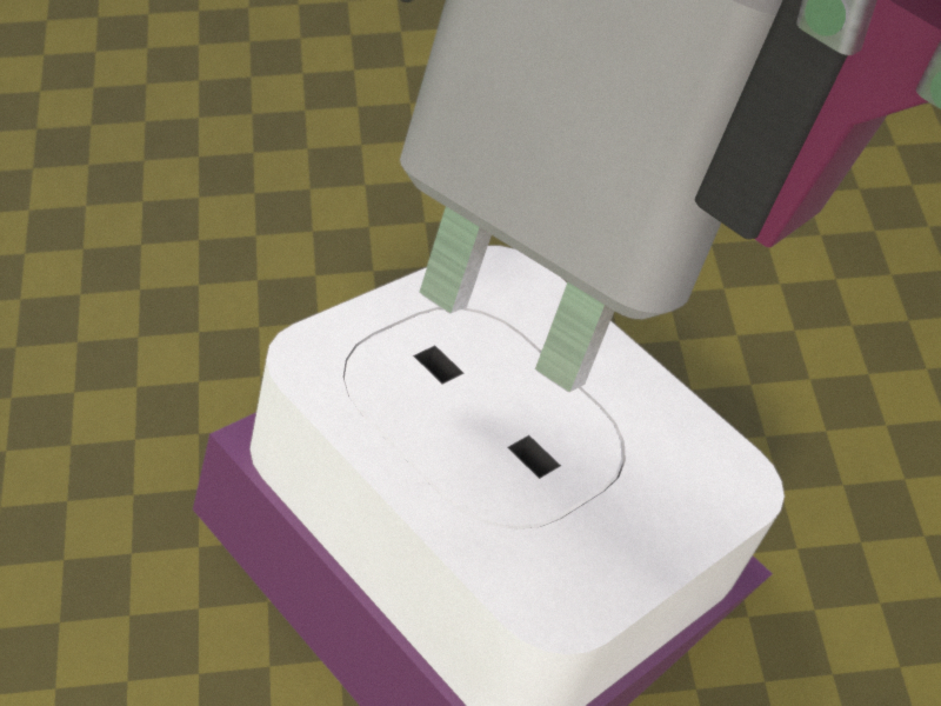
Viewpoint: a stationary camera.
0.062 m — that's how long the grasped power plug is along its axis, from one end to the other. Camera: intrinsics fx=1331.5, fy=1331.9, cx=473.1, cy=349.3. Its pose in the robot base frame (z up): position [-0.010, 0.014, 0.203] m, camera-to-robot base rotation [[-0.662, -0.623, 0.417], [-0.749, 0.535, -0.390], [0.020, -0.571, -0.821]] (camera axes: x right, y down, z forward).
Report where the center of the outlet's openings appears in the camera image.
[485, 409]

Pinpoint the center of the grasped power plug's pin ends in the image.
[499, 340]

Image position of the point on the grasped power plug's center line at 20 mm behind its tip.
[542, 219]

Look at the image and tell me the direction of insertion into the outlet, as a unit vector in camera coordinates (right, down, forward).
[-0.23, 0.70, 0.68]

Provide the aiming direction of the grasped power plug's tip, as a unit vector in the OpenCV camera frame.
[-0.28, 0.82, 0.49]

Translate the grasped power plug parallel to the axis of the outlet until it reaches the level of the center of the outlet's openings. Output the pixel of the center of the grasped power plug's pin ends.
[473, 414]

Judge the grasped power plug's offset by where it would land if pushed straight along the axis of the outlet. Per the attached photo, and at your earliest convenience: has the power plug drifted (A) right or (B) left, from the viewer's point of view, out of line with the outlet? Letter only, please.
B

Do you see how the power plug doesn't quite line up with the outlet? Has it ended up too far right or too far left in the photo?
It's ended up too far left.

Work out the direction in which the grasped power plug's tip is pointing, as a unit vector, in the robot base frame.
[-0.12, 0.46, -0.88]

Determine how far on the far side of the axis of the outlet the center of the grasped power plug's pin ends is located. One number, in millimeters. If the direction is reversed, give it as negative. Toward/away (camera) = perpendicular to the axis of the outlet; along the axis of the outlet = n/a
-2

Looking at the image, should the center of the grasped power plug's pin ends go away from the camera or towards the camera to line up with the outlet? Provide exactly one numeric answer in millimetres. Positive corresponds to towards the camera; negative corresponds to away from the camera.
-2

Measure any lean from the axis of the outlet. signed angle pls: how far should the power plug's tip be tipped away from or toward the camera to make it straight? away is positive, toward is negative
+13°

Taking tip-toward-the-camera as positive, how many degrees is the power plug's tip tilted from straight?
13 degrees

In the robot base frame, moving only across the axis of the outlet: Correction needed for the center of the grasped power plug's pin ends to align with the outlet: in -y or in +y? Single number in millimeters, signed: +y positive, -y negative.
-2

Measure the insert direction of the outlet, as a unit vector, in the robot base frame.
[0.00, 0.29, -0.96]

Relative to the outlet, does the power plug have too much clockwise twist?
No.

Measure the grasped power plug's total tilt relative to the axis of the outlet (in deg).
13
